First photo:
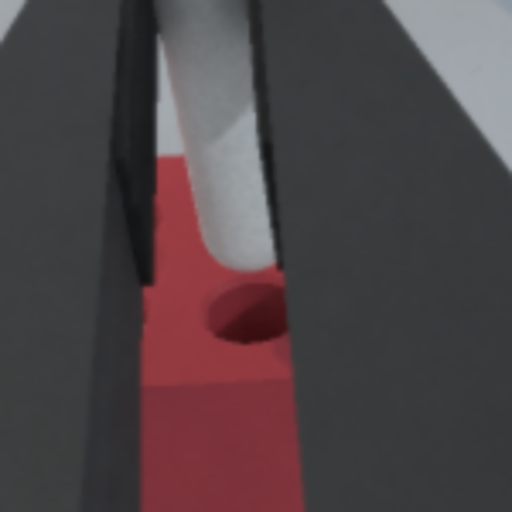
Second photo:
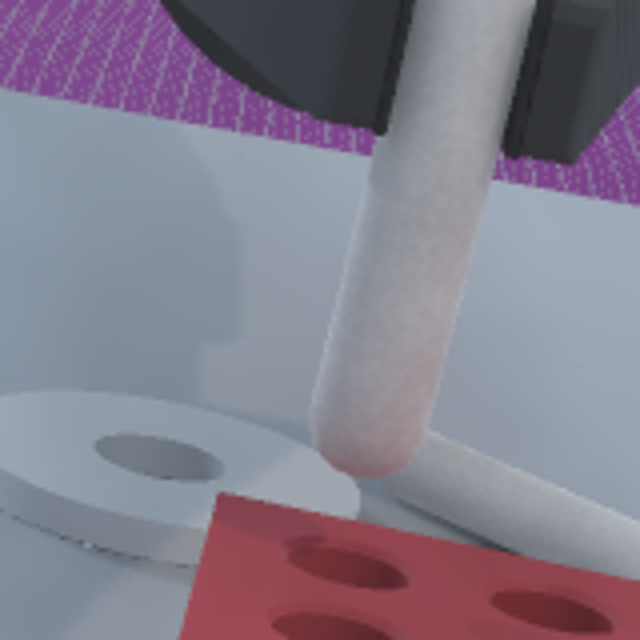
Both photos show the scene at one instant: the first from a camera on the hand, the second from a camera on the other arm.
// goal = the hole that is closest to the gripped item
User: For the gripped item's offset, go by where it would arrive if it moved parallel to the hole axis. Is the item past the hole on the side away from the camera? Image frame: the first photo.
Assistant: No
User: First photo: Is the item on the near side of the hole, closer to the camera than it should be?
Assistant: Yes
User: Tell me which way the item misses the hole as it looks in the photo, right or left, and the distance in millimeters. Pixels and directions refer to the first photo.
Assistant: Right, 0.9 millimeters
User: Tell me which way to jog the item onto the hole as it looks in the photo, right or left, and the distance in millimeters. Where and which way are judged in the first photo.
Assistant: Left, 0.9 millimeters
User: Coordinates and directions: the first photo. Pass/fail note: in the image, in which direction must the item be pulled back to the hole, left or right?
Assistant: Left
